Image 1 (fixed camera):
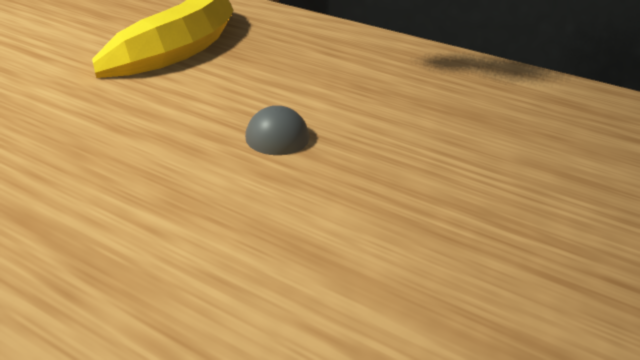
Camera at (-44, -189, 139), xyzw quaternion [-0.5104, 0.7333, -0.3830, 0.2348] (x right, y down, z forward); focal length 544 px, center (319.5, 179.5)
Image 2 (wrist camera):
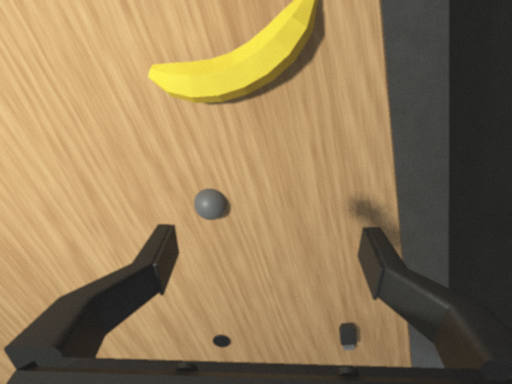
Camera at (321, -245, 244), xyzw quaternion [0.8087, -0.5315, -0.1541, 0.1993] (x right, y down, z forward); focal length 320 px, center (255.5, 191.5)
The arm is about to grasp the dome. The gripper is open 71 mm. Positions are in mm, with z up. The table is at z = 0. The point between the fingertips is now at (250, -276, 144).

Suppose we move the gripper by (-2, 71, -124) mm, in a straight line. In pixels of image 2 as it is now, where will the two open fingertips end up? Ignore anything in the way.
(124, 99) and (225, 98)

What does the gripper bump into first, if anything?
The banana

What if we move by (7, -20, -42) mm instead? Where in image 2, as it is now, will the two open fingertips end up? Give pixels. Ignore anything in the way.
(239, 190) and (381, 191)

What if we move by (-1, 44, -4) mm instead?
(69, 195) and (253, 197)

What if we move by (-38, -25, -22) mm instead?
(213, 282) and (350, 285)

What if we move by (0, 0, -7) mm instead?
(182, 227) and (355, 230)
